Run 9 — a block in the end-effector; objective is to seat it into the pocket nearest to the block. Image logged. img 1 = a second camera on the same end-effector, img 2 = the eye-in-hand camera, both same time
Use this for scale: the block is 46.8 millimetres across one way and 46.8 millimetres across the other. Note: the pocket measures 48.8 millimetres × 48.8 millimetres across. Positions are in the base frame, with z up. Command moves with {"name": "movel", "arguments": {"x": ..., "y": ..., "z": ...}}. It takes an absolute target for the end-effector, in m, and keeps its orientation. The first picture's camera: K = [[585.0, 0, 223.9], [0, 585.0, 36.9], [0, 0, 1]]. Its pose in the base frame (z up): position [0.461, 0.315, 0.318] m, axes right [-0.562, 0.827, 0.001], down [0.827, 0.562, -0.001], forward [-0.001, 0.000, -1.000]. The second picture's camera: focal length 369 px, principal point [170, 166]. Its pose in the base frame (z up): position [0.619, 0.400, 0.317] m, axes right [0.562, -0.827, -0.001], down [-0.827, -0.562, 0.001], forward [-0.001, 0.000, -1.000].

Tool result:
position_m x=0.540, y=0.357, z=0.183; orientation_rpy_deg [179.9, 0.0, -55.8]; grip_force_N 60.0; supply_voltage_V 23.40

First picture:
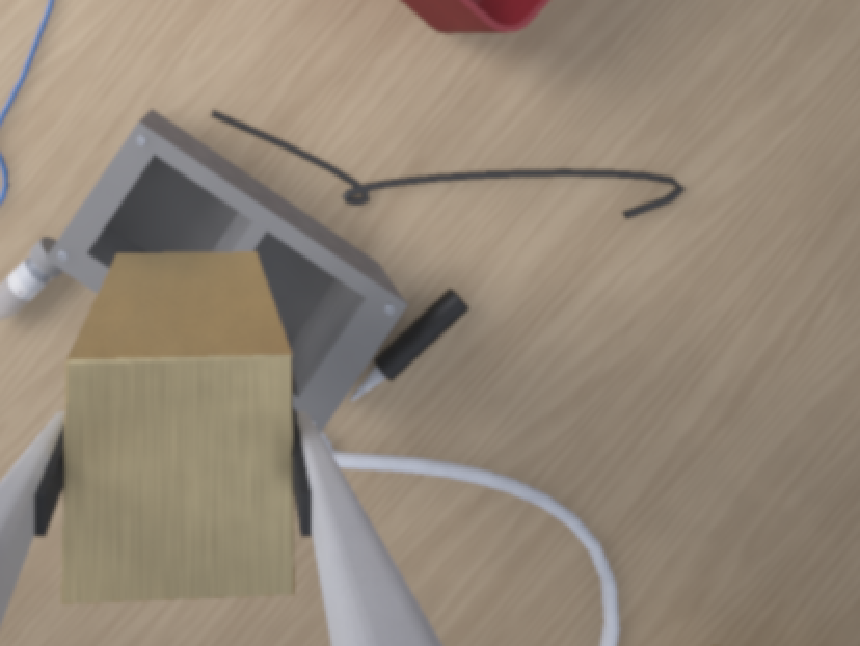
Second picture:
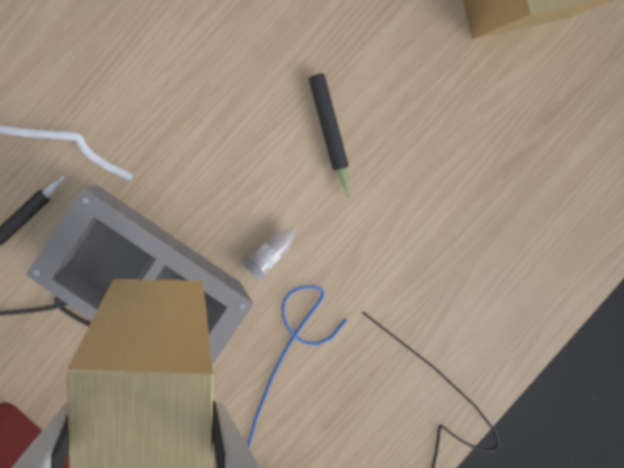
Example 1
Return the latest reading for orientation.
[179.9, 0.0, -55.8]

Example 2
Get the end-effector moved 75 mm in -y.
{"name": "movel", "arguments": {"x": 0.540, "y": 0.282, "z": 0.183}}
